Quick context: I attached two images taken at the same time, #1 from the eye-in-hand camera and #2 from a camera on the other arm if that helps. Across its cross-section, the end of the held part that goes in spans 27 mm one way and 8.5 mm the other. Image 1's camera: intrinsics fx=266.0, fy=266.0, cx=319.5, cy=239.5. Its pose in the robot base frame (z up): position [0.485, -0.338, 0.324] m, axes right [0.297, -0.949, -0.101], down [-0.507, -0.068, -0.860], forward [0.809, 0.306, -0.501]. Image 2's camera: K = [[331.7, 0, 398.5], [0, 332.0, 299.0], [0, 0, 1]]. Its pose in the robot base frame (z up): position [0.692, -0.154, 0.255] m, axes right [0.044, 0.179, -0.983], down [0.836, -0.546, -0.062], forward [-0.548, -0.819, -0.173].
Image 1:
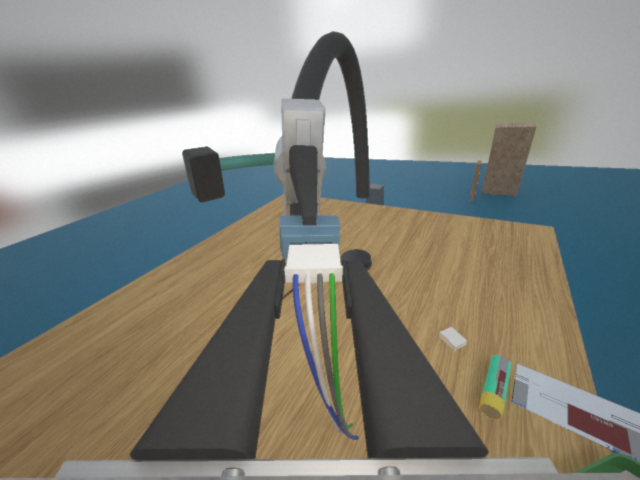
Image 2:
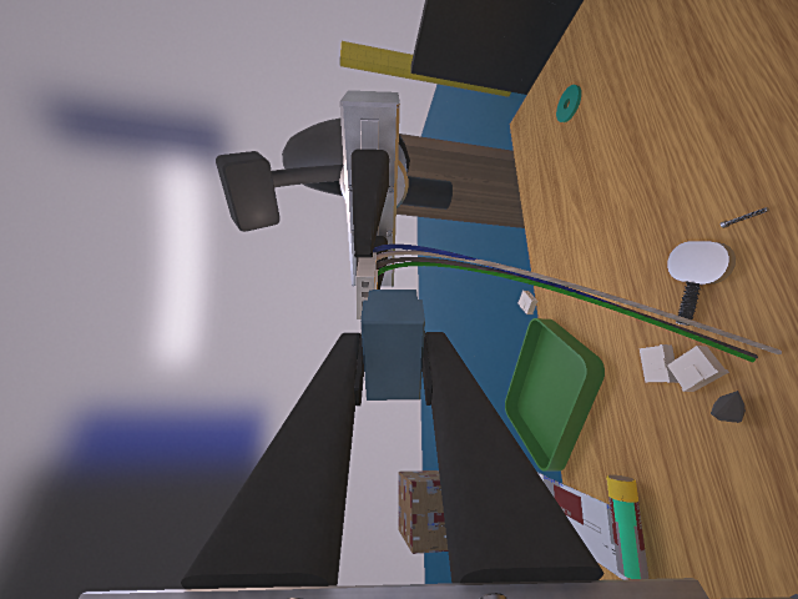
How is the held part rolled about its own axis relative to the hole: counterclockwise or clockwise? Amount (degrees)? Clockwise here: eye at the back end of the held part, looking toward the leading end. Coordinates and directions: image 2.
counterclockwise, 4 degrees
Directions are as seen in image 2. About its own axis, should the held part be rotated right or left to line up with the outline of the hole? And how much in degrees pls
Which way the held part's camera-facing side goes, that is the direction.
left, 4 degrees
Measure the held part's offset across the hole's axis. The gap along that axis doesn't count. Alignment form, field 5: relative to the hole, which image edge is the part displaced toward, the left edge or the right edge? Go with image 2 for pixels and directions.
Left edge
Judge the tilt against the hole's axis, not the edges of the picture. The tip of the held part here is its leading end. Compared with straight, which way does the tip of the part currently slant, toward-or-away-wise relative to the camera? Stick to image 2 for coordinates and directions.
Away from the camera
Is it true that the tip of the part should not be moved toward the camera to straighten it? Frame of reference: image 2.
No
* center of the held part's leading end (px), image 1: [314, 250]
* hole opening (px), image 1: [310, 247]
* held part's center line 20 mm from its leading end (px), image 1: [313, 274]
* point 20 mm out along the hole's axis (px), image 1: [313, 267]
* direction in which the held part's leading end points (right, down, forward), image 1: [-0.01, -0.57, 0.82]
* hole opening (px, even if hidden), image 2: [393, 326]
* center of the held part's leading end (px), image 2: [364, 299]
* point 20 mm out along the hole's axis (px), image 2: [392, 300]
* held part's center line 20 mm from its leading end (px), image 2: [367, 276]
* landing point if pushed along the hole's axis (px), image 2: [361, 325]
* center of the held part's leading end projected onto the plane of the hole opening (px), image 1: [311, 230]
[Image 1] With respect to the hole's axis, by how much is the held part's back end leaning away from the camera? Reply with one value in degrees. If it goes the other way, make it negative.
-1
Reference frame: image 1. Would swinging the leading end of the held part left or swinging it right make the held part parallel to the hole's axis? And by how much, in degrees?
left, 5 degrees
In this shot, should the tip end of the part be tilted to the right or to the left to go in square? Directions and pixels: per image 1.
It should be tilted to the left.
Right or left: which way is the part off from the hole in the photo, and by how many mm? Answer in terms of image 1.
Right, 1.7 mm
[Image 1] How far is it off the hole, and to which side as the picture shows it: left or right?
1.7 mm to the right
